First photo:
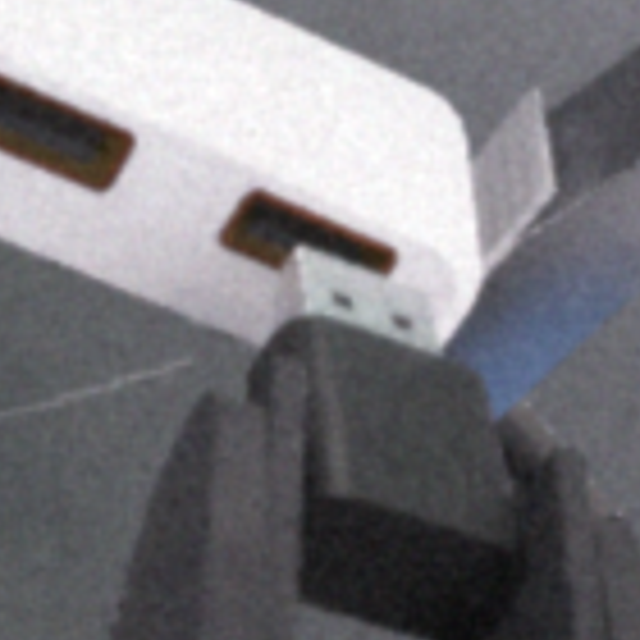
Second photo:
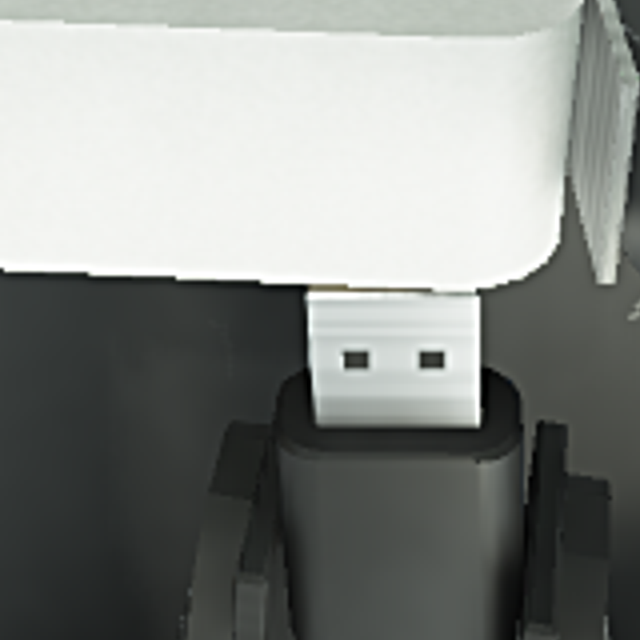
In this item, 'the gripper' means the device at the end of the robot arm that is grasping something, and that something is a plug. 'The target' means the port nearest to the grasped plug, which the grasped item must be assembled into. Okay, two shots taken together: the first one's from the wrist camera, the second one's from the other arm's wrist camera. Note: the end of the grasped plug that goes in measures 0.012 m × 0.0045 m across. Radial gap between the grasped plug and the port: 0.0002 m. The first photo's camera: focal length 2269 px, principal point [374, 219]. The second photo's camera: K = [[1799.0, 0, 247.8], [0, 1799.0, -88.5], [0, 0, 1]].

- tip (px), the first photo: [351, 289]
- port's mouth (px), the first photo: [309, 247]
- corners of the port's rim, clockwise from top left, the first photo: [254, 195], [391, 255], [362, 298], [226, 239]
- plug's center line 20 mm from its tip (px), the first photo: [378, 454]
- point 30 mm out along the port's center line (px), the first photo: [312, 498]
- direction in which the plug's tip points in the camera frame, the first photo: [-0.11, -0.57, 0.82]
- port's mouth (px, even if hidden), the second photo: [339, 239]
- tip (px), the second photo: [392, 274]
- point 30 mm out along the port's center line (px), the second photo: [329, 546]
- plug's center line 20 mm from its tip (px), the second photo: [400, 488]
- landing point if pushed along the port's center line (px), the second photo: [394, 240]
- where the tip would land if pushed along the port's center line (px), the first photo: [350, 267]
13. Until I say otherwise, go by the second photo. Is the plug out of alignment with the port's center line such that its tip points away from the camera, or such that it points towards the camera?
away
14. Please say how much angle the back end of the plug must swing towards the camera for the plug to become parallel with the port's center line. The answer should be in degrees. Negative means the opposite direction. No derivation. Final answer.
-1.7
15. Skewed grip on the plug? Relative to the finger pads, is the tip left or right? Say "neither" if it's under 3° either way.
left
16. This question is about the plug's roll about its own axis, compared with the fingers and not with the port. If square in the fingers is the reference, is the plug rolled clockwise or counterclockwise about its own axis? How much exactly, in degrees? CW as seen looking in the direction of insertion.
5.8° clockwise
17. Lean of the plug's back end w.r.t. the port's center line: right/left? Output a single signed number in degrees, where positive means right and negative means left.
4.1
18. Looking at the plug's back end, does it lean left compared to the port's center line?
no
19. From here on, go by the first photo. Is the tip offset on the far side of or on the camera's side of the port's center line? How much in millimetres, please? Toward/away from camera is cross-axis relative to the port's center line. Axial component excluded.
2.0 mm to the far side
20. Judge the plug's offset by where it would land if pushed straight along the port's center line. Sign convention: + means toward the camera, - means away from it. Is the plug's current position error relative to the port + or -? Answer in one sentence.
The error is -.
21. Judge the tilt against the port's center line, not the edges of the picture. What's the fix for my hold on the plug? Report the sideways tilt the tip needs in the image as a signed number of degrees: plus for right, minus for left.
4.4°
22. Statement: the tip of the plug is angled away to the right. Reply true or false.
false
